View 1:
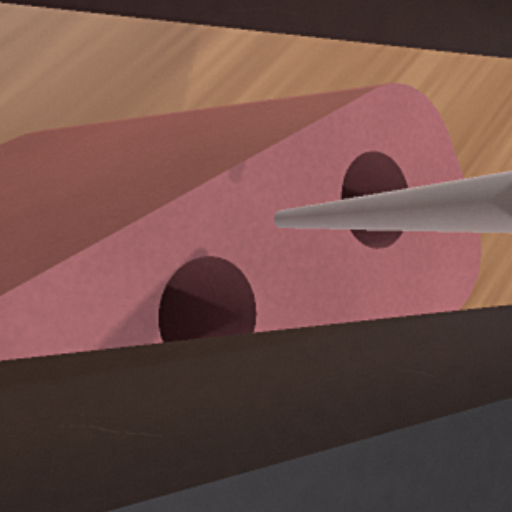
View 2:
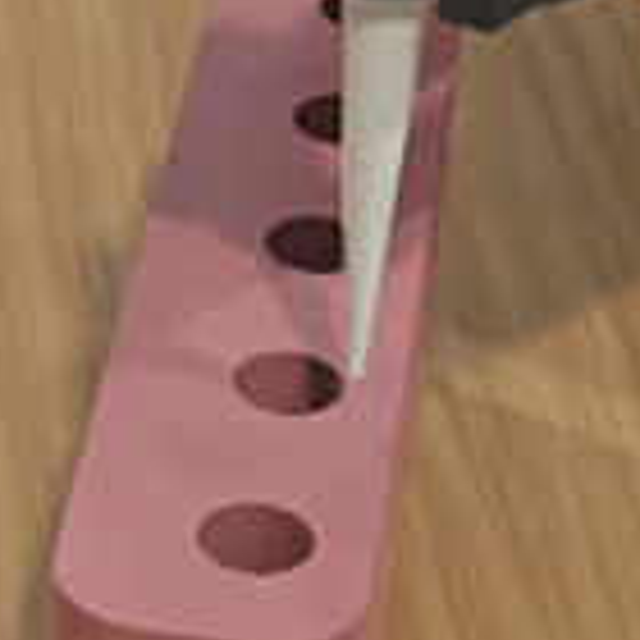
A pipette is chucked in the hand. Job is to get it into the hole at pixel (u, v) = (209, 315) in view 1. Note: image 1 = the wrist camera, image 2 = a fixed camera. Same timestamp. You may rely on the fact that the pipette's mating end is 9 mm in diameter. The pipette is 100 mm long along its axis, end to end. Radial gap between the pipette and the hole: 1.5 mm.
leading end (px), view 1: (280, 219)
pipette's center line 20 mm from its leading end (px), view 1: (442, 207)
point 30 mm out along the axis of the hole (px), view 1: (447, 304)
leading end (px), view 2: (353, 372)
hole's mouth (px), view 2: (287, 383)
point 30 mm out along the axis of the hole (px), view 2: (310, 145)
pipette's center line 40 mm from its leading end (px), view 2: (381, 44)
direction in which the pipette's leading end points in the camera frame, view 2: [-0.01, 0.79, 0.61]
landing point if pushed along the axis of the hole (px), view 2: (348, 427)
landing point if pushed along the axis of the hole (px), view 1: (229, 223)

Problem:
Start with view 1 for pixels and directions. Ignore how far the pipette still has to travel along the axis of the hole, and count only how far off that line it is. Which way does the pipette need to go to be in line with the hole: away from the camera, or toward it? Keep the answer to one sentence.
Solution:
It needs to go toward the camera.

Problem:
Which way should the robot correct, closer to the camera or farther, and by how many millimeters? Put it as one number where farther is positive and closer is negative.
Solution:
-3 mm

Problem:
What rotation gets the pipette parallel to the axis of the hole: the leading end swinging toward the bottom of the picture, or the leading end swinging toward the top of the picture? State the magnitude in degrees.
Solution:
down, 0.3°

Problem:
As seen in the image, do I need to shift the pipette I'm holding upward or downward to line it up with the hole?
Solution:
downward

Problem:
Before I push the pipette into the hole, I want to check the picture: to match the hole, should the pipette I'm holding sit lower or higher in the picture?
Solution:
lower

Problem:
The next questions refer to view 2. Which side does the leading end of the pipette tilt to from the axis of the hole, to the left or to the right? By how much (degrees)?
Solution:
right, 1.1°
